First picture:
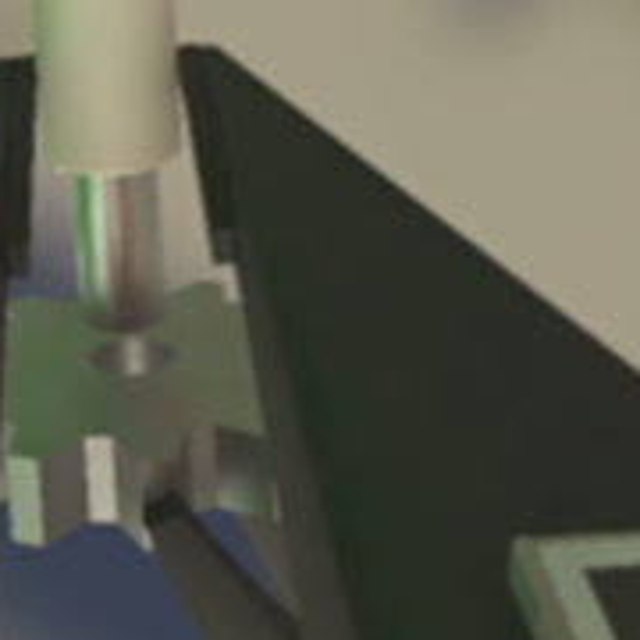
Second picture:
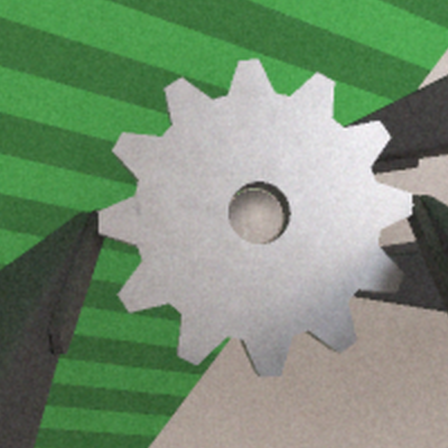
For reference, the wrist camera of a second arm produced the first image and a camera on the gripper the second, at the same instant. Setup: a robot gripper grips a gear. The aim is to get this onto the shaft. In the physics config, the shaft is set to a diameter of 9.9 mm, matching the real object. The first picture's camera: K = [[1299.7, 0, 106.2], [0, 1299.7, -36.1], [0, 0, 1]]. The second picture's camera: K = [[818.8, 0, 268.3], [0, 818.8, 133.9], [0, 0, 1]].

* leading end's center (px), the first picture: [131, 356]
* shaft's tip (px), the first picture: [123, 312]
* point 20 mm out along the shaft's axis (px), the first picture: [134, 468]
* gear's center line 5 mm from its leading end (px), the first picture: [134, 397]
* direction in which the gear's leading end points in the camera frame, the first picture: [-0.07, -0.99, -0.10]
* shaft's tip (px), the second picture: [254, 216]
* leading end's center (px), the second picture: [253, 217]
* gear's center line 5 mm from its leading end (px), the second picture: [257, 214]
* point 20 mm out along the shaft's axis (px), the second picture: [253, 207]
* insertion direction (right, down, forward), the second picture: [-0.01, 0.18, 0.98]
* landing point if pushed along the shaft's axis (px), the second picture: [254, 220]
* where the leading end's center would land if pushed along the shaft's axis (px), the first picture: [128, 311]
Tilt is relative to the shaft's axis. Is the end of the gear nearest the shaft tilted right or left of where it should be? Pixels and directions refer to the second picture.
left
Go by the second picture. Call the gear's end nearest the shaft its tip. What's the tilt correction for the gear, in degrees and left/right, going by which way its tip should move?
6° right
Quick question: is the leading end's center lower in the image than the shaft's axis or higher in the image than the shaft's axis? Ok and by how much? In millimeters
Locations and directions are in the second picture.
1 mm lower
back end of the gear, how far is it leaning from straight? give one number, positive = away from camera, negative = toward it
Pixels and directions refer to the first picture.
-6°
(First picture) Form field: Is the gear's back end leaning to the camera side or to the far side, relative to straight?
The back end leans 6° to the camera side.
